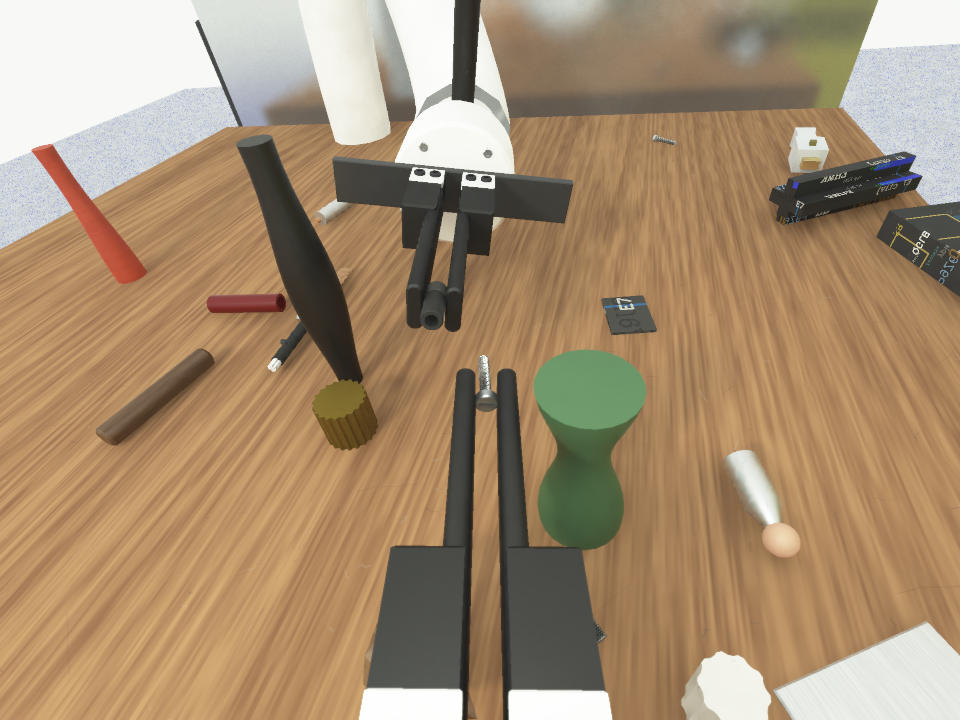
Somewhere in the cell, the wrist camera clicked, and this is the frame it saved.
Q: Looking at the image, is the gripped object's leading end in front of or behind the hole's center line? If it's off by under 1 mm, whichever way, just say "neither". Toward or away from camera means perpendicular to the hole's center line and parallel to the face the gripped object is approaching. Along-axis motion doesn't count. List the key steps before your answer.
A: Tip at (483,359), hole at (431,320)
Gap along the axis ≈ 4.6 mm
Pushed straight in, it lands at (483,352)
Its miss has a component of 26.1 px away from the viewer
Scale that way ≈ 2.26 px/mm
Offset = 26.1 / 2.26 = 11.5 mm
Final answer: behind
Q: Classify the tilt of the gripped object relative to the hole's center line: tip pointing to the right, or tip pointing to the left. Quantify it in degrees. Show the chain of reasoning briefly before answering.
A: Tip at (483,359)
20 mm back along its center line: (485,395)
If it were straight, that would be at (482,394)
The difference has a component of 3.3 px to the right
At about 2.96 px/mm, that's 3.3 / 2.96 = 1.1 mm
Its tail end leans asin(1.1 / 20) = 3° that way, so its tip points to the left
Final answer: left, 3°
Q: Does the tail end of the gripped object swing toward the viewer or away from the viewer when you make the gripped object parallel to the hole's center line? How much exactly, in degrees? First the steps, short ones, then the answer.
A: If it were straight, the gripped object would be seen about 36° from end-on
It's seen about 38° from end-on
Its tail end leans 38 - 36 = 2° away from the viewer, so its tip points toward the viewer
Final answer: toward, 2°
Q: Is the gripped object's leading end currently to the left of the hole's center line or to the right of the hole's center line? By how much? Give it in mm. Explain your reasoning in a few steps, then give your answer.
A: Tip at (483,359), hole at (431,320)
Gap along the axis ≈ 4.6 mm
Pushed straight in, it lands at (483,352)
Its miss has a component of 54.6 px to the right
Scale that way ≈ 2.71 px/mm
Offset = 54.6 / 2.71 = 20.1 mm
Final answer: right, 20.1 mm
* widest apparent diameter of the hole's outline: 14 px
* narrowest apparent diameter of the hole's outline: 12 px
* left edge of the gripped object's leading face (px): (478,358)
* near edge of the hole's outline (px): (431,314)
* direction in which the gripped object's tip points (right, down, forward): [-0.04, -0.61, 0.79]
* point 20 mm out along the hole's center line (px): (425,352)
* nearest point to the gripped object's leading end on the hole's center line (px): (430,327)
